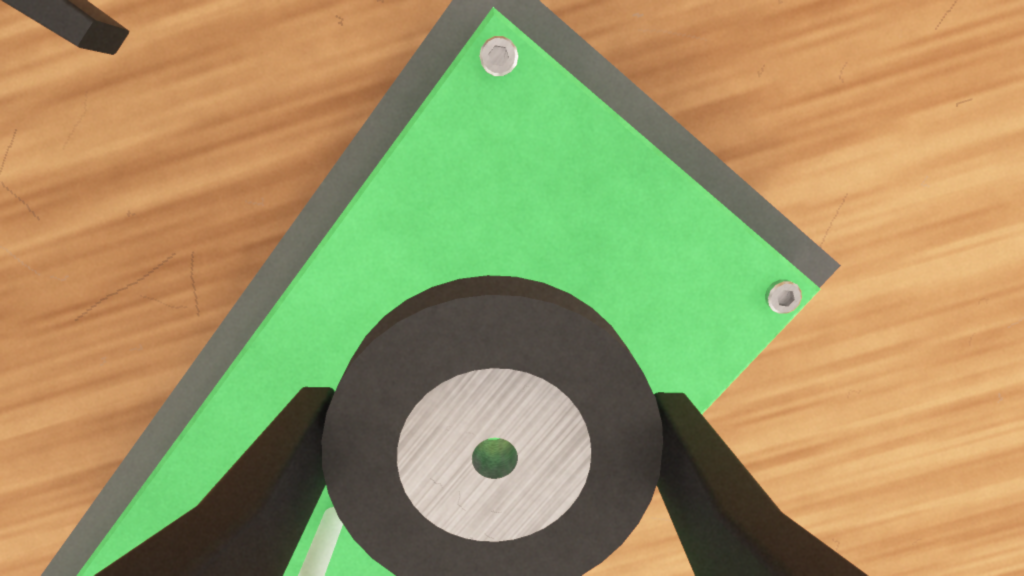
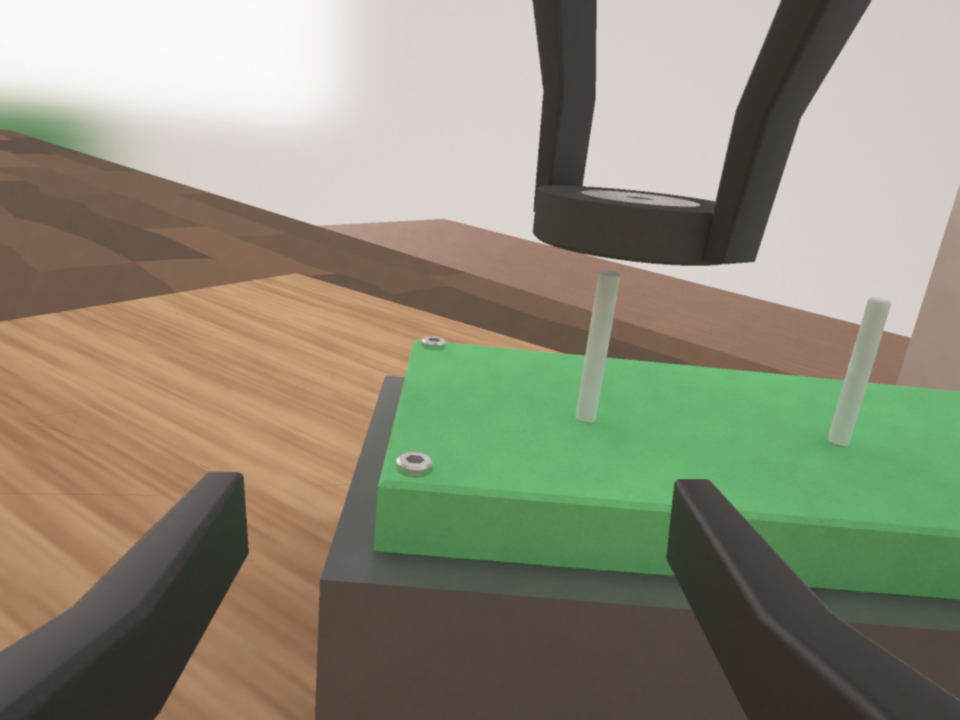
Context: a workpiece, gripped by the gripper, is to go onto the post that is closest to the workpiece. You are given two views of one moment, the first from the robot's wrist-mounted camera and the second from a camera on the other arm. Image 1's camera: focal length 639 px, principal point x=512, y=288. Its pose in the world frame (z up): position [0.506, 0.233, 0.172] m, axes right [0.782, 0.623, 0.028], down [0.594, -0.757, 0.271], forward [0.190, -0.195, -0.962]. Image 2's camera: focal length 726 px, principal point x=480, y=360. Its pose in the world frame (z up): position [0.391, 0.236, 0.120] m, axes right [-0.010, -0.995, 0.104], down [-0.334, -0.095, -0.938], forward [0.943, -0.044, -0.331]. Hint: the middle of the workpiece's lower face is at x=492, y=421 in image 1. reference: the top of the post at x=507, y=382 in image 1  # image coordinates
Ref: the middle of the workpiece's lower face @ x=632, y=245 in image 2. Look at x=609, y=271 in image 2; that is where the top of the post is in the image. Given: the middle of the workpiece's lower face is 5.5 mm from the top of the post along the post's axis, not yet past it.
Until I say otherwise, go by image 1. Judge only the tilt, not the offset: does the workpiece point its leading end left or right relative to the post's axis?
Left
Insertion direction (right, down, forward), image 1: [-0.03, -0.27, 0.96]
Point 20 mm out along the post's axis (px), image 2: x=627, y=167
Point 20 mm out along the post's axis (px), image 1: x=511, y=460
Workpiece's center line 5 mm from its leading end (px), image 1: x=493, y=440
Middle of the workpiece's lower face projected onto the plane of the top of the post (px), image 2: x=627, y=273
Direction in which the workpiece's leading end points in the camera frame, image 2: [-0.09, 0.95, 0.31]
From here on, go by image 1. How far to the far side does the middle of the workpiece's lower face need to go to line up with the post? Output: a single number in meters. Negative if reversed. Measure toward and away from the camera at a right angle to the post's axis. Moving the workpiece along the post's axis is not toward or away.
-0.003
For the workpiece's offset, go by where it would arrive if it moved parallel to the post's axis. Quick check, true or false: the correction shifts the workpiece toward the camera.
True
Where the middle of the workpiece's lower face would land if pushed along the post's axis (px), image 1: x=492, y=402
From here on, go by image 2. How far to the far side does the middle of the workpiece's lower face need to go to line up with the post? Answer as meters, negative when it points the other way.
-0.001
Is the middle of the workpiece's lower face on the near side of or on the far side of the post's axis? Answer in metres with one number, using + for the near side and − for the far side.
-0.001
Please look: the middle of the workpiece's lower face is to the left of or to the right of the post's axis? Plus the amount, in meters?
0.003 m right
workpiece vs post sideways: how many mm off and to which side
3 mm, right
